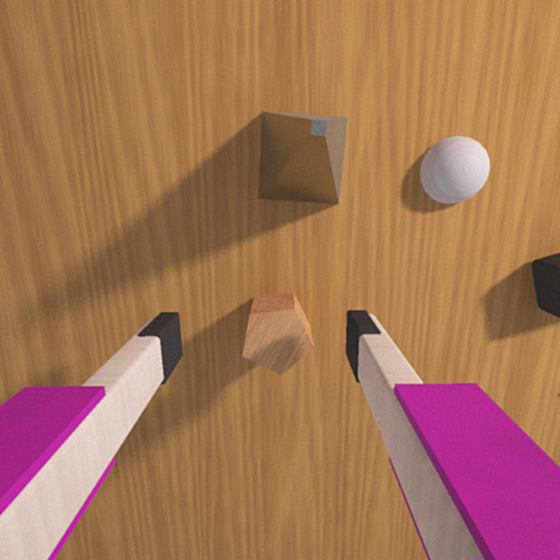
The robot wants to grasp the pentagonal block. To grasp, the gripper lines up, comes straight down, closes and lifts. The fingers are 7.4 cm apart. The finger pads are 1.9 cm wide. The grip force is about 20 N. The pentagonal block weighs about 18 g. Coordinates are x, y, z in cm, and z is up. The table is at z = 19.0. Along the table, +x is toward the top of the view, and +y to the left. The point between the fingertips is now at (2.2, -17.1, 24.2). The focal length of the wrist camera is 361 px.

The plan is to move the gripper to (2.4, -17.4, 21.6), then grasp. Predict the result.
It's held firmly, and lifts cleanly.

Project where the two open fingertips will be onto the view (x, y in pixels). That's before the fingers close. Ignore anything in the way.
(201, 311) and (343, 309)

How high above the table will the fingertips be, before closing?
2.6 cm

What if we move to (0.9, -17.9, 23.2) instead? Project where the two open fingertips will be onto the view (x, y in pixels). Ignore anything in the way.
(204, 350) and (356, 349)

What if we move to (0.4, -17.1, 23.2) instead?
(189, 359) and (340, 358)

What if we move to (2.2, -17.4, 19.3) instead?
(209, 301) and (336, 300)
